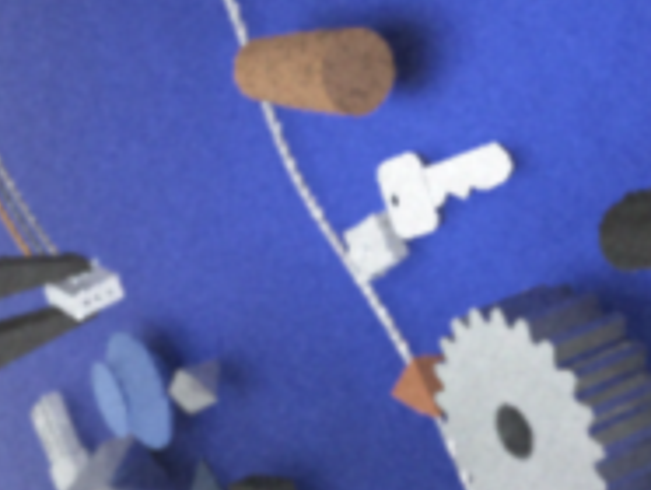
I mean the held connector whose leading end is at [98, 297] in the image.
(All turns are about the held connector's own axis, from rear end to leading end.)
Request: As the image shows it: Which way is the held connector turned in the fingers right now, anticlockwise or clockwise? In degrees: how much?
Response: 9 degrees anticlockwise
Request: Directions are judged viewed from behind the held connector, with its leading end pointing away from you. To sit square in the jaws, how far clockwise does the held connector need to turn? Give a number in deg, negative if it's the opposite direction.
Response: -9
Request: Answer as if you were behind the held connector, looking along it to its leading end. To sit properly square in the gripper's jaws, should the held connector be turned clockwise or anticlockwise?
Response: anticlockwise
